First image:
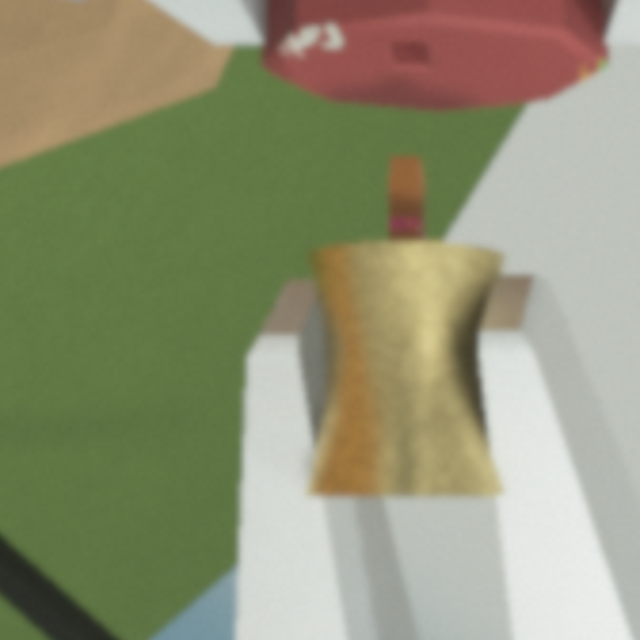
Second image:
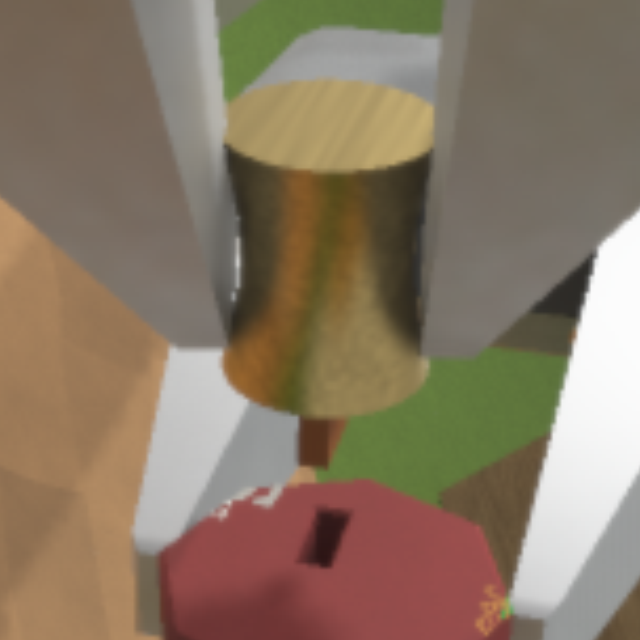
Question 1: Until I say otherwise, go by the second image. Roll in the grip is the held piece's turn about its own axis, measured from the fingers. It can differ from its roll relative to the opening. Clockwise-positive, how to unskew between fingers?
-11°
